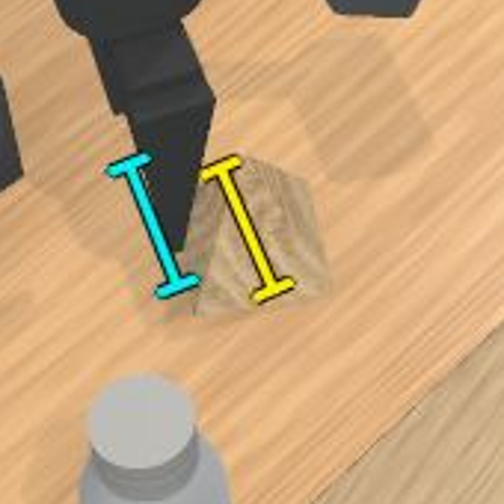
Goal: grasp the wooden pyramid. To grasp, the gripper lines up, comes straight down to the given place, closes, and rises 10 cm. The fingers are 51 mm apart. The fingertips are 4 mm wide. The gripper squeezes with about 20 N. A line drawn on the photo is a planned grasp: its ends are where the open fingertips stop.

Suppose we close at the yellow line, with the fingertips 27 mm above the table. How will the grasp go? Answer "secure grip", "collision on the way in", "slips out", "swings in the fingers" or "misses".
secure grip
